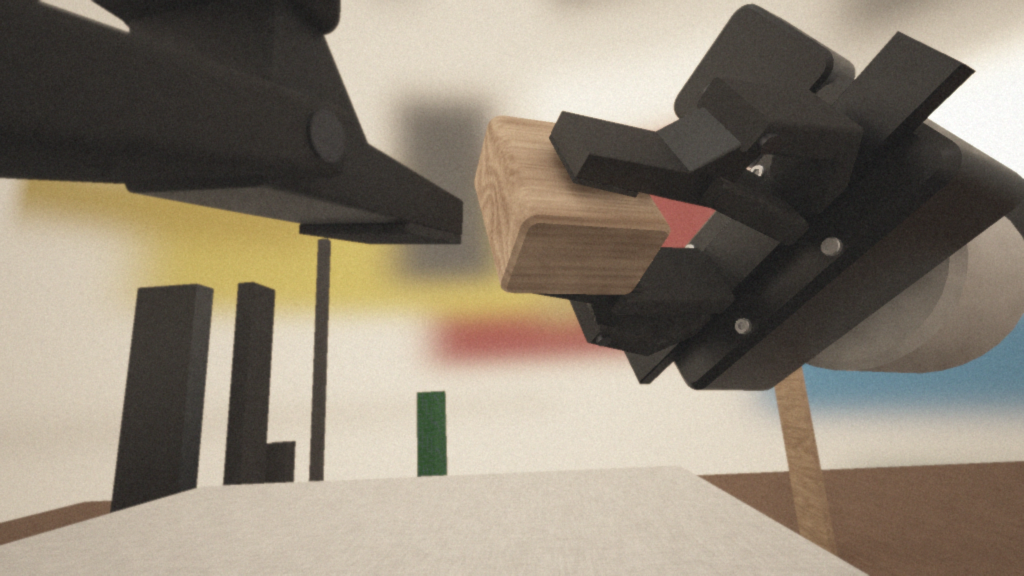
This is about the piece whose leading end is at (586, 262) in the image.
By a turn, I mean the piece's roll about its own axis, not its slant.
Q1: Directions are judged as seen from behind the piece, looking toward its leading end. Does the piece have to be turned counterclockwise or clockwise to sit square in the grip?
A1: Counterclockwise
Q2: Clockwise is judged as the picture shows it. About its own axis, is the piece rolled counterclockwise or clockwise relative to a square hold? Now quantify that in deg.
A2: Counterclockwise, 9 deg
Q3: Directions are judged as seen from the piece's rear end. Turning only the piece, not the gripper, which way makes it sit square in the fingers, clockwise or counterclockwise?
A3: Counterclockwise
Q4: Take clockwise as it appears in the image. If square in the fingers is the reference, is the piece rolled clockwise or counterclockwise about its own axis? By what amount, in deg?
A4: Counterclockwise, 9 deg
